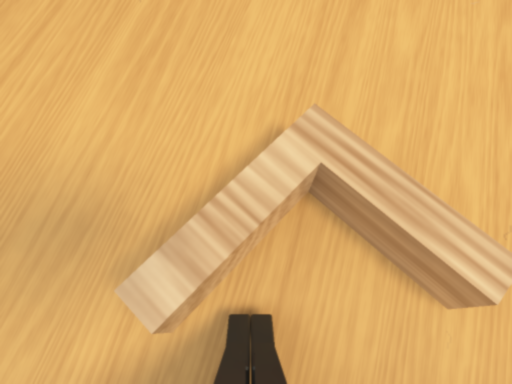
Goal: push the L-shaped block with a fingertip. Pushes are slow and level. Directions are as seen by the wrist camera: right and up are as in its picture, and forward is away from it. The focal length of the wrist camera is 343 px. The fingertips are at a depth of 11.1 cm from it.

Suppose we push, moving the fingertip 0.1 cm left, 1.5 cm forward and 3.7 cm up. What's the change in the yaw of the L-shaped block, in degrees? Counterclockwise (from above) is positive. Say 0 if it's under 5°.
-21

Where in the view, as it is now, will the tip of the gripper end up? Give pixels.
(247, 213)

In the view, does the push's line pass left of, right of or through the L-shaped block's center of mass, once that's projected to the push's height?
Left of it

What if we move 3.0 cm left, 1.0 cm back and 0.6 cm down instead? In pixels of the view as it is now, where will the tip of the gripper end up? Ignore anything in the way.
(149, 365)
